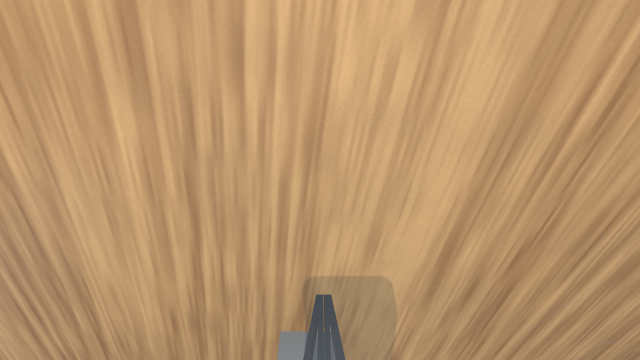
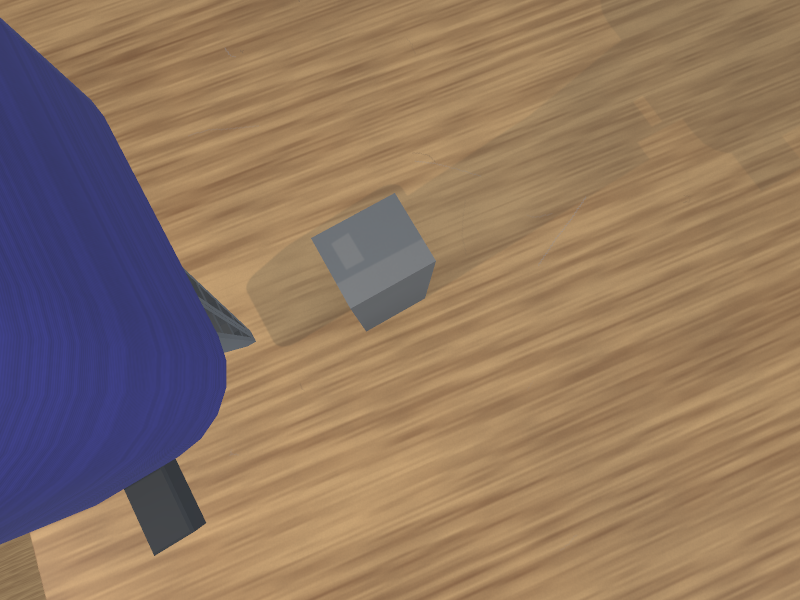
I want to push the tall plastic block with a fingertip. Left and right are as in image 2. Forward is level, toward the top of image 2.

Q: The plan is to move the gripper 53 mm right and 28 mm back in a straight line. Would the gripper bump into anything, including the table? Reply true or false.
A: false
